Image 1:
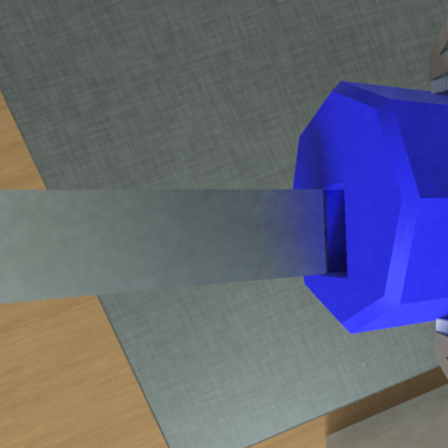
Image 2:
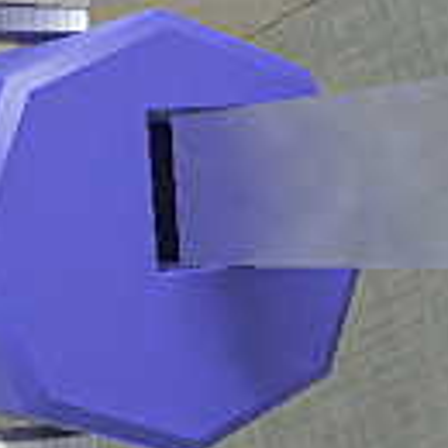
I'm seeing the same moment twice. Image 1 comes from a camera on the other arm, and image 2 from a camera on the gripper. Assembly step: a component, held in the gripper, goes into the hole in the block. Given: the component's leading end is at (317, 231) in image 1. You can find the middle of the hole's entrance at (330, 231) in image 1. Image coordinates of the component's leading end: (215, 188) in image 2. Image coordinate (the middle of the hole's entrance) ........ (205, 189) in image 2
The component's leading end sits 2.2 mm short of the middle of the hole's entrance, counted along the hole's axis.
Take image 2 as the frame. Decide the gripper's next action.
It's lined up and straight, so guide it straight in.

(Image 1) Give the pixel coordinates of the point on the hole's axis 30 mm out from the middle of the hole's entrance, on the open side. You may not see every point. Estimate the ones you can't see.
(116, 240)

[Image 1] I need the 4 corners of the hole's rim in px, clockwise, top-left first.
(316, 189), (343, 184), (346, 276), (319, 273)

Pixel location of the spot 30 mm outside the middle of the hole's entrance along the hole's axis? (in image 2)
(373, 178)

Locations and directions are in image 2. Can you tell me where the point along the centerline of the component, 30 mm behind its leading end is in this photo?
(388, 177)

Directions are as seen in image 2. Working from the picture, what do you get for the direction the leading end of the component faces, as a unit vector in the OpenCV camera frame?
[-0.58, 0.03, 0.82]

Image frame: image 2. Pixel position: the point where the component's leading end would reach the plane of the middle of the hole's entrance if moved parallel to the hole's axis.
(205, 189)

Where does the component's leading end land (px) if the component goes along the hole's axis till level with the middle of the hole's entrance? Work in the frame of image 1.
(330, 231)
